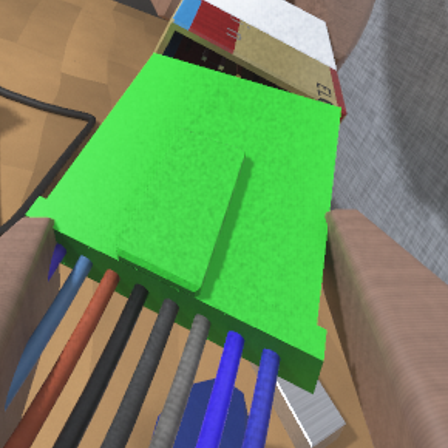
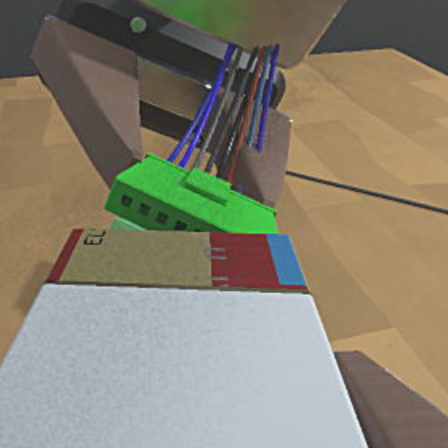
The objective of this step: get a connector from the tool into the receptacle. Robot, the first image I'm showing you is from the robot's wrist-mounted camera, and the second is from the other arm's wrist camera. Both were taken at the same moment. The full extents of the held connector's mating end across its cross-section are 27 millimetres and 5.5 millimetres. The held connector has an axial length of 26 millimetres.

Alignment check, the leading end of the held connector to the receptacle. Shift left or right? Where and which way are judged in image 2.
Left

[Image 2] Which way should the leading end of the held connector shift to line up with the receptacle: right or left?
Left

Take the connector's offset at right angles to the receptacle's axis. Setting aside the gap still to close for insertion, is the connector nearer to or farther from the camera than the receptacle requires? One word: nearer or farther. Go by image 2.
nearer

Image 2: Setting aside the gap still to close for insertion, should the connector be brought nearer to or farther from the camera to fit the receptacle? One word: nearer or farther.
farther
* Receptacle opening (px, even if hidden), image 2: (178, 257)
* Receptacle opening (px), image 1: (245, 87)
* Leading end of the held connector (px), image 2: (189, 231)

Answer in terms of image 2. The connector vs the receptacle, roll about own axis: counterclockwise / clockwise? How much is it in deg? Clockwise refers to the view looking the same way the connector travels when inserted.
Counterclockwise, 22 deg
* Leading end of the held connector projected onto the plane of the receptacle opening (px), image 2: (188, 247)
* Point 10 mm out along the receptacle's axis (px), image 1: (239, 132)
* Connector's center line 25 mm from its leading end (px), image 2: (204, 195)
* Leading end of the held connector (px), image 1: (240, 91)

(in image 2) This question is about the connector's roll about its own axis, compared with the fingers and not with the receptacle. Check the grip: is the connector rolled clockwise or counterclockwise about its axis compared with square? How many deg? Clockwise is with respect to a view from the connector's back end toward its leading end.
Clockwise, 1 deg

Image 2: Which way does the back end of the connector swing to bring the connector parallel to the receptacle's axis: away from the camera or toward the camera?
Toward

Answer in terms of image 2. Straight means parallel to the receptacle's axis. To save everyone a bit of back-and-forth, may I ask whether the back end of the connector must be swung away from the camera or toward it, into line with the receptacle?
Toward
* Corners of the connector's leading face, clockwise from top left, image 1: (154, 51), (341, 106), (334, 135), (155, 79)
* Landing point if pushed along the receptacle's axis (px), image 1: (242, 75)

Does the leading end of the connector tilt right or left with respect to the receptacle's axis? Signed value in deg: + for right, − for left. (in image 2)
-7

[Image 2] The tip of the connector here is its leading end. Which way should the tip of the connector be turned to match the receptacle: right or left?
Right
